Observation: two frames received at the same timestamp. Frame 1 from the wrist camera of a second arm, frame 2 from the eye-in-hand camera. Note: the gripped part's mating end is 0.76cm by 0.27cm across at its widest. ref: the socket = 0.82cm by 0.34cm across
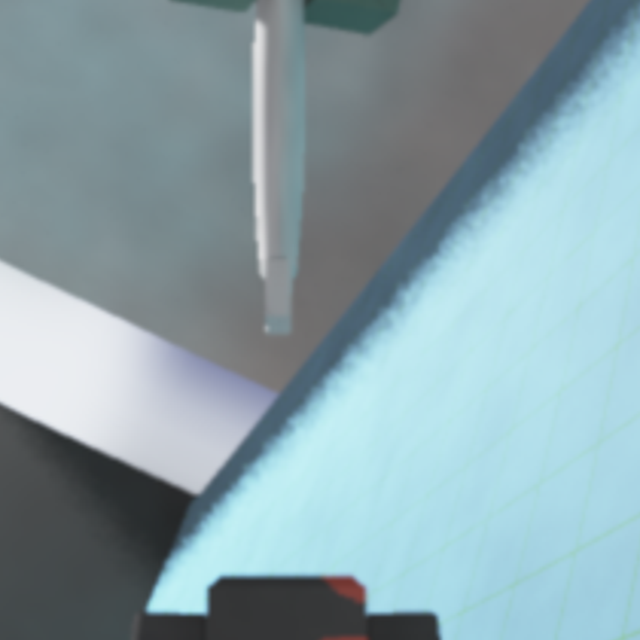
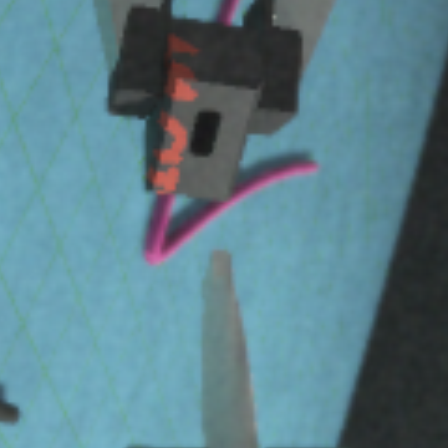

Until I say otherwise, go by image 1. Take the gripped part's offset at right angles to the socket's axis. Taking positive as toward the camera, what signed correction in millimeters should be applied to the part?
+3.0 mm

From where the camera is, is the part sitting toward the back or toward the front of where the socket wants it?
back

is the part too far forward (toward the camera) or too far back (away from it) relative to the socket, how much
too far back, 3.0 mm

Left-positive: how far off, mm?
0.9 mm

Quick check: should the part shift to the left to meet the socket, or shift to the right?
It should shift to the right.

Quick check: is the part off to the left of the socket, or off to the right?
It's off to the left.
